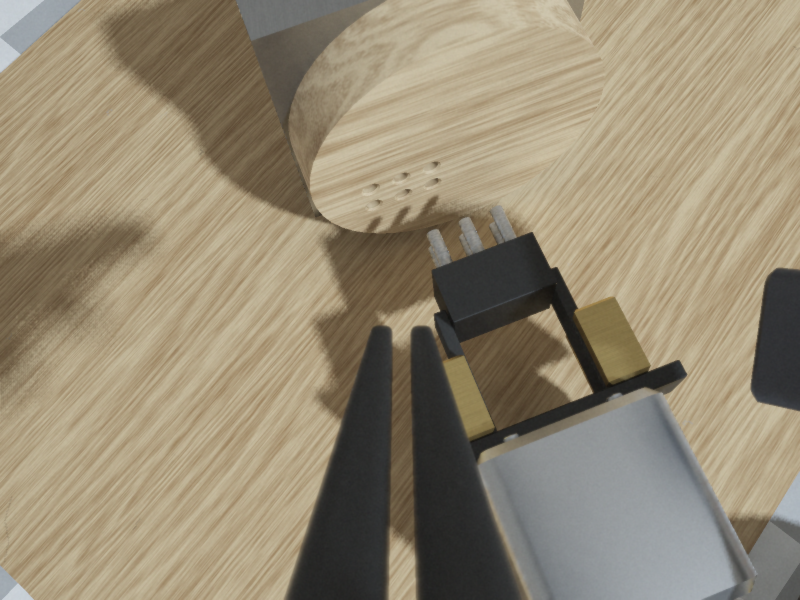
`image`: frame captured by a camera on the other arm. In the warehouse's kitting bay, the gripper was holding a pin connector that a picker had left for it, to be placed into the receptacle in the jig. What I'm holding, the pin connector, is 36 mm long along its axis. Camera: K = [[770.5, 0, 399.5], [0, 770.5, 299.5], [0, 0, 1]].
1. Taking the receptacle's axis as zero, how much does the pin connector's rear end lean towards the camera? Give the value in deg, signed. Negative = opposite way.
0
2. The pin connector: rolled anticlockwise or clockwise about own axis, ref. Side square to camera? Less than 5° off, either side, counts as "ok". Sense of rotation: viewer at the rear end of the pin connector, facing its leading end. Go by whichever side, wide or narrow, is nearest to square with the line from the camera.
Clockwise
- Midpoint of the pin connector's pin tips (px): (464, 228)
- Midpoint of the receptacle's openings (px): (402, 186)
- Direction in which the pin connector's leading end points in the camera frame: [-0.35, -0.86, 0.36]
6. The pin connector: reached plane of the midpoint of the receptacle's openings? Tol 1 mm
No
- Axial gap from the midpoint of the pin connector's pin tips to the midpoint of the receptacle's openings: 26 mm
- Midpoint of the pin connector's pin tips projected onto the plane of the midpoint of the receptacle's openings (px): (437, 170)
